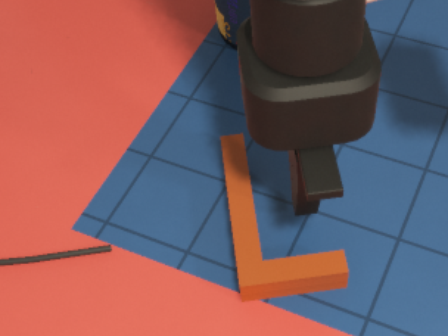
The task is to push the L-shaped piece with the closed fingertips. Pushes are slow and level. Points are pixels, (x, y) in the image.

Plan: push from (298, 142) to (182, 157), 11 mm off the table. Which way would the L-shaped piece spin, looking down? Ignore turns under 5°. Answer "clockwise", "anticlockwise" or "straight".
anticlockwise
